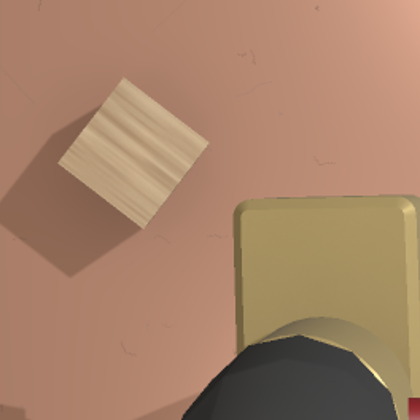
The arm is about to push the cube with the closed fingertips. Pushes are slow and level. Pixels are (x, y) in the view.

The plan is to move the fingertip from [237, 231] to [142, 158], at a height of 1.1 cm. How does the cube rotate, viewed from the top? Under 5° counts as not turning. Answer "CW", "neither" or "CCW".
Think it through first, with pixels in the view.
In the view, it goes mostly left.
The center of mass is at [135, 154].
The push's line passes through the center of mass.
Pushing left, through the center of mass, slides it with almost no turn.
Answer: neither
